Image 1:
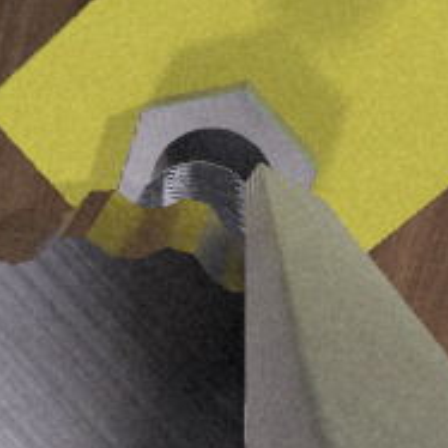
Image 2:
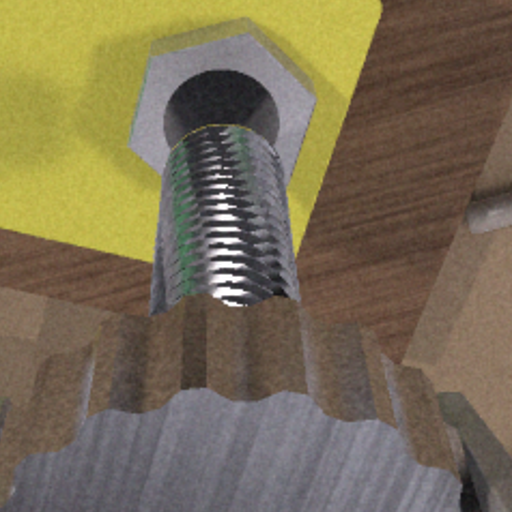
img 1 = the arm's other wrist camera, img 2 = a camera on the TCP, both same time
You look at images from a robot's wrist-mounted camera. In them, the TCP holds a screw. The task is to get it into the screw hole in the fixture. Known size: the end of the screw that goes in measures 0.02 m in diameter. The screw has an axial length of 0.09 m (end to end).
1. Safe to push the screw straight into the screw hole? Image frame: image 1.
Yes. It's lined up and straight, so guide it straight in.
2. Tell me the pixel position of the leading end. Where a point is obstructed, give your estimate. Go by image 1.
(199, 223)
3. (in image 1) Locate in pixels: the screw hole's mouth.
(212, 189)
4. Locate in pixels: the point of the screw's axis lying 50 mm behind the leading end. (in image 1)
(160, 344)
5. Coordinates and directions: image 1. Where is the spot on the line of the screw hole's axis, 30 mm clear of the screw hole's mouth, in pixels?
(195, 241)
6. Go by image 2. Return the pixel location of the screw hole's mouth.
(221, 124)
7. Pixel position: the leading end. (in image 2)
(223, 176)
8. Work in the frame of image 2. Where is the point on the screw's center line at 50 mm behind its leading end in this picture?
(225, 352)
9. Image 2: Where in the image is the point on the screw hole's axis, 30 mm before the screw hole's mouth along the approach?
(223, 199)
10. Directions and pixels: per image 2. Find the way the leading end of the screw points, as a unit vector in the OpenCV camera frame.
[0.01, -0.45, 0.89]
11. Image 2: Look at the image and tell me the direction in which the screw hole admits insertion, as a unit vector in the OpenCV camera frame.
[0.00, -0.45, 0.89]
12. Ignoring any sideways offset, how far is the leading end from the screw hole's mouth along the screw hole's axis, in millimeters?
21.3 mm
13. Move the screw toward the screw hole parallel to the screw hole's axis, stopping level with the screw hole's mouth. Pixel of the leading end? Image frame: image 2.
(221, 126)
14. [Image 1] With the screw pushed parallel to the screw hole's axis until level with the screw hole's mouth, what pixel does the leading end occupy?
(210, 188)
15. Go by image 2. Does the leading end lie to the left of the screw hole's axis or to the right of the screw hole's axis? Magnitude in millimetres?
0.0 mm
